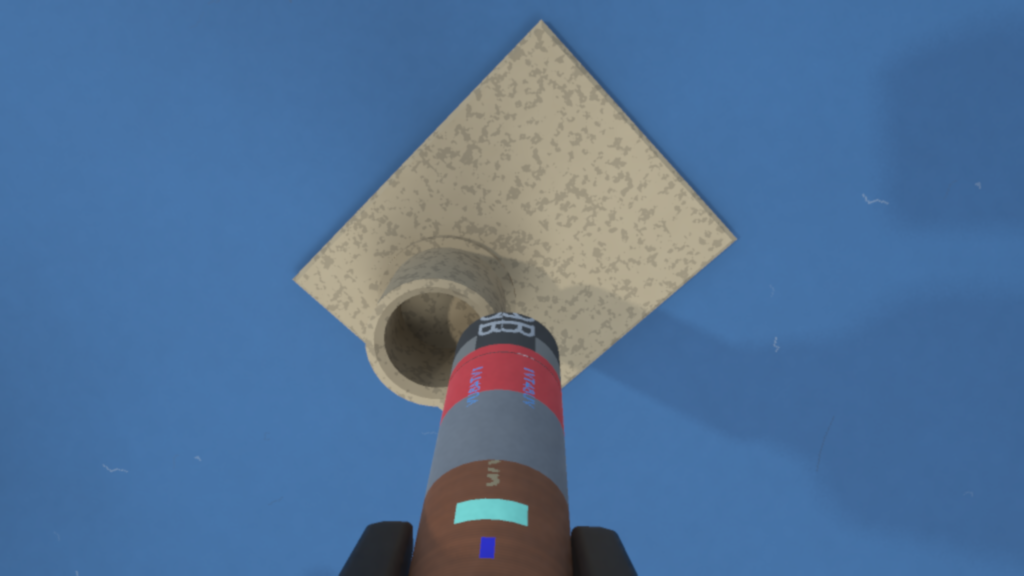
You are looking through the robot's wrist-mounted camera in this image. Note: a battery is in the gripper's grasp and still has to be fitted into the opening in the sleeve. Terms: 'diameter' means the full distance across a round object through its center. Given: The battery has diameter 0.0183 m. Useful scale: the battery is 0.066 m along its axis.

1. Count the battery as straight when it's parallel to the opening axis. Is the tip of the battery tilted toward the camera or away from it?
toward

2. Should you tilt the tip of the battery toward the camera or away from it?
away

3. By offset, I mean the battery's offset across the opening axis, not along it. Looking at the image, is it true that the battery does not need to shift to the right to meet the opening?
Yes

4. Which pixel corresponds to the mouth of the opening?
(434, 344)

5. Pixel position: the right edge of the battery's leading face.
(558, 364)

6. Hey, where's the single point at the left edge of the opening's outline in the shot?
(382, 336)

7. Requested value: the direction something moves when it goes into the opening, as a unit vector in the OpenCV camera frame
[0.01, -0.33, 0.95]

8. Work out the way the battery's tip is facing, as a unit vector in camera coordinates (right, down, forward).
[0.03, -0.44, 0.90]

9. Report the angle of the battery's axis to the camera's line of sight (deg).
32.4°

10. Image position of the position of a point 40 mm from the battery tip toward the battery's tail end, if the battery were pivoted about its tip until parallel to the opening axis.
(502, 502)

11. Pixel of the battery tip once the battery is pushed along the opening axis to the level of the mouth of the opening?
(507, 350)

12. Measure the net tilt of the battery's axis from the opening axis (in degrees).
7.3°
